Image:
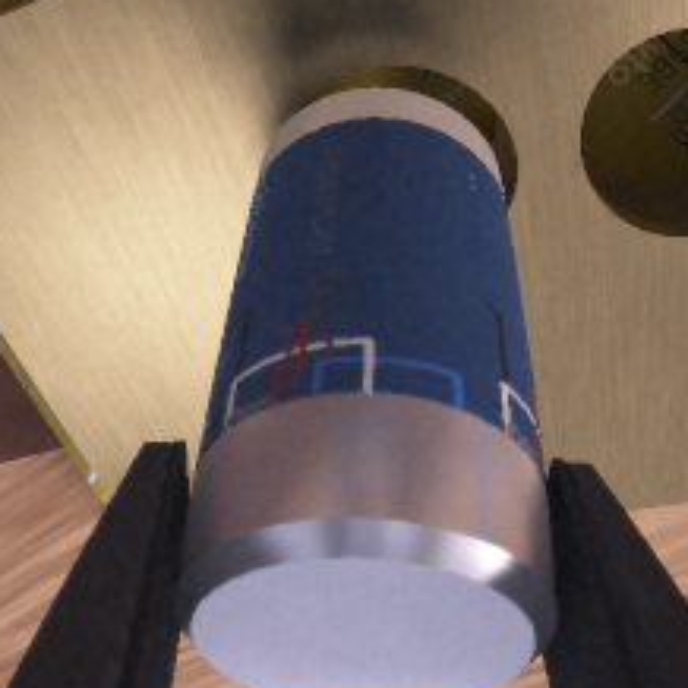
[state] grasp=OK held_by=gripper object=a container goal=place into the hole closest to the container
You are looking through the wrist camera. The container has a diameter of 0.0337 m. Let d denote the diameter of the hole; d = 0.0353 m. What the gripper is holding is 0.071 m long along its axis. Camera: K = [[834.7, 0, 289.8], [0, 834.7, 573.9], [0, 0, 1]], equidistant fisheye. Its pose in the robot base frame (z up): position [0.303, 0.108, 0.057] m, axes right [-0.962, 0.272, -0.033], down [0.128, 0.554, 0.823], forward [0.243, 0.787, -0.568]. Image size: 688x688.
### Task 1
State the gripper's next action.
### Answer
Tilt the container's tail end 4° right and 3° toward the camera, pivoting on its leading end. Shift the container 2 mm right. Then push it straight in.
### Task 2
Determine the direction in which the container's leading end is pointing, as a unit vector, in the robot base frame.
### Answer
[-0.07, -0.05, -1.00]
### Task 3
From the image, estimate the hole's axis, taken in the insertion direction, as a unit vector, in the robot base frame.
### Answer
[0.00, 0.00, -1.00]
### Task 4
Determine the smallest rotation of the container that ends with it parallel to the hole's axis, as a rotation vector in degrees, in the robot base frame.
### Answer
[3, -4, 0]
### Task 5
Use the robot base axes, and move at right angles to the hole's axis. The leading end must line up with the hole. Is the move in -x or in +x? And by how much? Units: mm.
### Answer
-x, 2 mm
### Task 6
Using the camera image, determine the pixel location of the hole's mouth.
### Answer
x=396, y=177
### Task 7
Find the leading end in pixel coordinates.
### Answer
x=379, y=186
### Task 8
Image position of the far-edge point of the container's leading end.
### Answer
x=390, y=267
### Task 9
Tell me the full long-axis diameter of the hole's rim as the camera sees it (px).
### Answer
244 px
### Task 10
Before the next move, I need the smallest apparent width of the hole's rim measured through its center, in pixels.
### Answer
208 px
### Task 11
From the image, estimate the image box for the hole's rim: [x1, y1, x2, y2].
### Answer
[273, 66, 517, 274]
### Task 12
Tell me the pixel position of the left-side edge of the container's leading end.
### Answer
x=276, y=195
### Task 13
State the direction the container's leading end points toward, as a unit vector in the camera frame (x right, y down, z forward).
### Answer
[0.09, -0.86, 0.51]
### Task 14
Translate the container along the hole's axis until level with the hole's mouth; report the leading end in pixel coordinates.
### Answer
x=378, y=176
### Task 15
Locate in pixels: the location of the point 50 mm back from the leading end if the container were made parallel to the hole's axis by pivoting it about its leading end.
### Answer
x=403, y=439
